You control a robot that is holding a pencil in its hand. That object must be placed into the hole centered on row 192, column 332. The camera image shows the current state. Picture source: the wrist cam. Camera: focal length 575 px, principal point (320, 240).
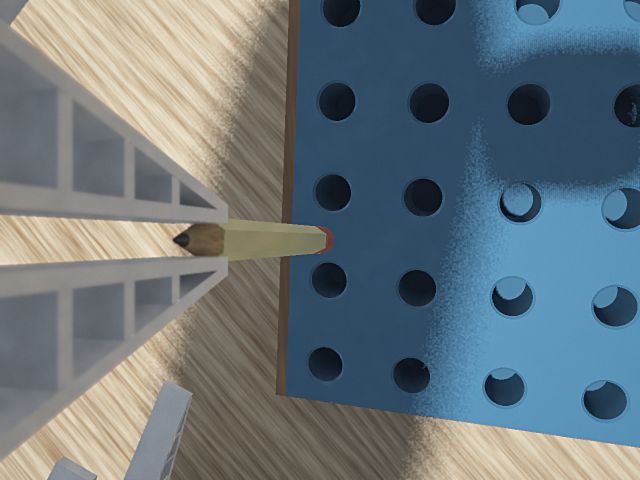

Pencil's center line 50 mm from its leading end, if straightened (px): (282, 257)
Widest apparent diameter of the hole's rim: 37 px
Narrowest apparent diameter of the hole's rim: 36 px
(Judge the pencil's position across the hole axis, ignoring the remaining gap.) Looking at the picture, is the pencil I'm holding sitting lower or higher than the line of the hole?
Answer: lower
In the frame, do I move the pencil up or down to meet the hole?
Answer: up
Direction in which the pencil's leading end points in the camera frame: [0.25, 0.00, 0.97]
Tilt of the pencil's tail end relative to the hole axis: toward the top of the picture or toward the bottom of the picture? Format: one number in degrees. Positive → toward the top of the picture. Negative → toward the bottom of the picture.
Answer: +6
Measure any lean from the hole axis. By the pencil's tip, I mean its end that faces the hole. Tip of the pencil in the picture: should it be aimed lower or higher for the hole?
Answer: higher
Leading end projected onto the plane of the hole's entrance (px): (331, 235)
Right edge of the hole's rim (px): (350, 193)
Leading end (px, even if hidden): (322, 239)
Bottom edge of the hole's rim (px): (332, 211)
